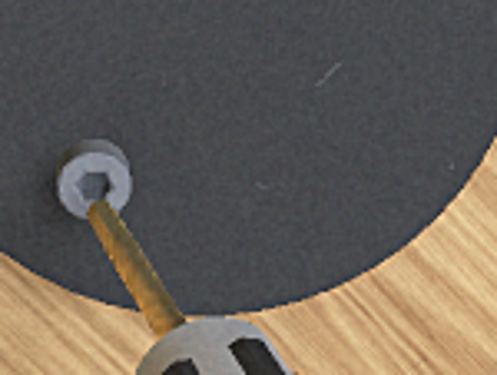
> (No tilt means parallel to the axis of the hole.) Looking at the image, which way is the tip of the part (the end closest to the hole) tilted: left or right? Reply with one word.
left
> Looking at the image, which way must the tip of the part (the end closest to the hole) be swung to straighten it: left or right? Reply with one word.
right
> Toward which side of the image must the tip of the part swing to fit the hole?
Right
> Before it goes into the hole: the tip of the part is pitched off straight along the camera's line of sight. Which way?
Toward the lens
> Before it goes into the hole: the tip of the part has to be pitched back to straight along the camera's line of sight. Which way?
Away from the lens
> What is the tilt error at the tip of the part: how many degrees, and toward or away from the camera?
4° toward the camera
